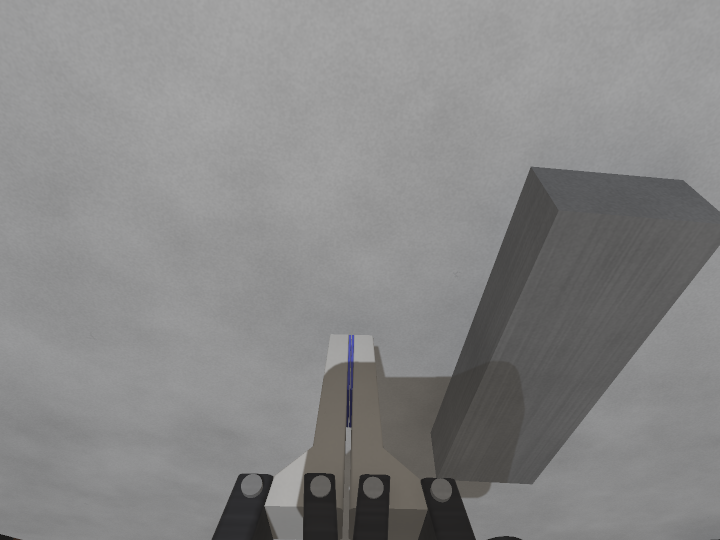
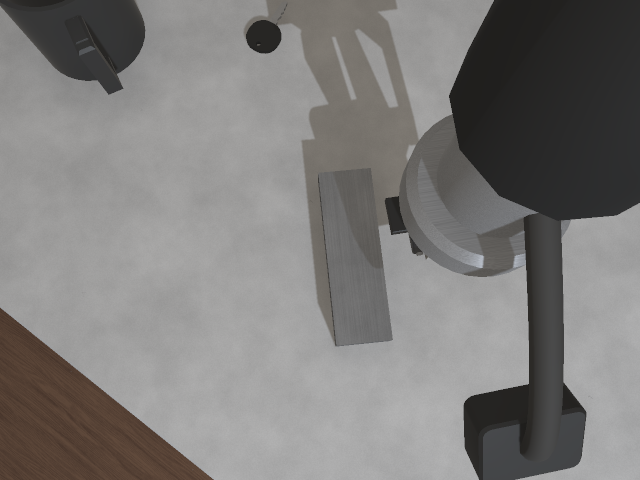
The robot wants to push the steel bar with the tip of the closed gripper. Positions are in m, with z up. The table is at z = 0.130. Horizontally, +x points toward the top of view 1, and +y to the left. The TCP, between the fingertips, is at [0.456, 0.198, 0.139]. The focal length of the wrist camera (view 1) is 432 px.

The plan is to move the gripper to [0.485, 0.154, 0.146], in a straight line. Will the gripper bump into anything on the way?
Yes.

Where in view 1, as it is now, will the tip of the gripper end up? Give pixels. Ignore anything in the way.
[517, 306]

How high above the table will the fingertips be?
0.016 m

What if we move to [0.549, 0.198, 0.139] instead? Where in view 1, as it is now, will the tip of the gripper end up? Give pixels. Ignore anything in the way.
[344, 31]

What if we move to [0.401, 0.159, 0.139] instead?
[451, 443]
